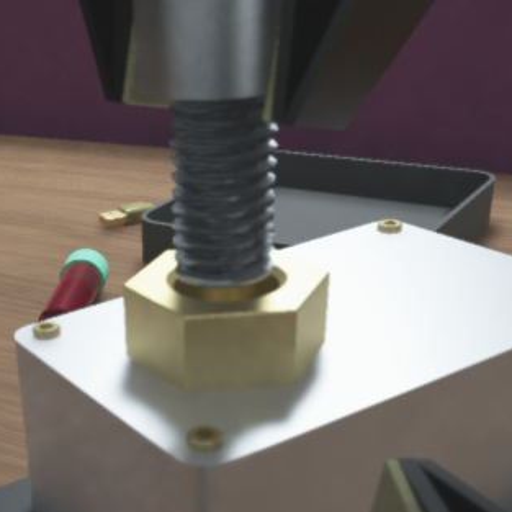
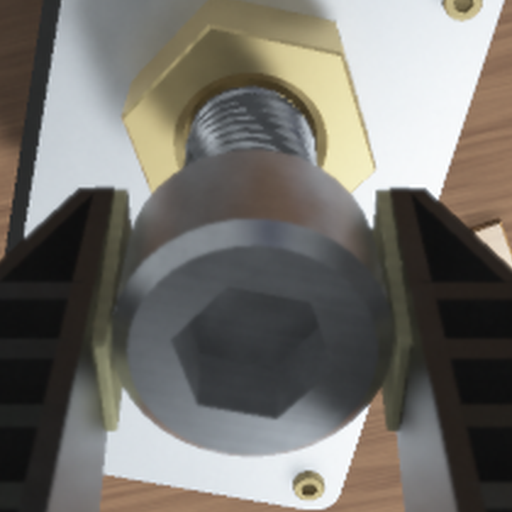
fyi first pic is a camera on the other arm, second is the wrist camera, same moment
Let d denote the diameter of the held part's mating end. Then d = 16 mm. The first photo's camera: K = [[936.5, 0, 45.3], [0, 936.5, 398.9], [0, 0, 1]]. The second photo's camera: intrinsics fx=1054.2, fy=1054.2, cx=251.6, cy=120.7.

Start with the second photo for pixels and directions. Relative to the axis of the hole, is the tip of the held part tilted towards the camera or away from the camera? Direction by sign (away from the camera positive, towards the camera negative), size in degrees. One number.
0.6

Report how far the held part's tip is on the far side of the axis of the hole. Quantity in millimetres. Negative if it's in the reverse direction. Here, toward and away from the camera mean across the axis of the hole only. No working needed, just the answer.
-0.9

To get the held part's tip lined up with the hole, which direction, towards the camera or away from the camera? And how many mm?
0.9 mm away
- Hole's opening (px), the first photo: (225, 277)
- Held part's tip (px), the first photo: (222, 271)
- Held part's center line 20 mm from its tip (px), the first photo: (222, 145)
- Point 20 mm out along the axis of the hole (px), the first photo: (227, 153)
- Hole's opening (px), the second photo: (250, 144)
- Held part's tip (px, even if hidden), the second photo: (249, 142)
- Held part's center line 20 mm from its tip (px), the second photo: (250, 218)
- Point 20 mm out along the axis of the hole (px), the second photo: (250, 221)
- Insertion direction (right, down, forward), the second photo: [0.00, -0.40, 0.92]
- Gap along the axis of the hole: 1.4 mm
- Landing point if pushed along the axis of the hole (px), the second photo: (250, 138)
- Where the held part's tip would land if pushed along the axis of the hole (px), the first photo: (222, 279)

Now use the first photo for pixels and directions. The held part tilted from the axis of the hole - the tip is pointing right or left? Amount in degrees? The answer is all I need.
0.7° right
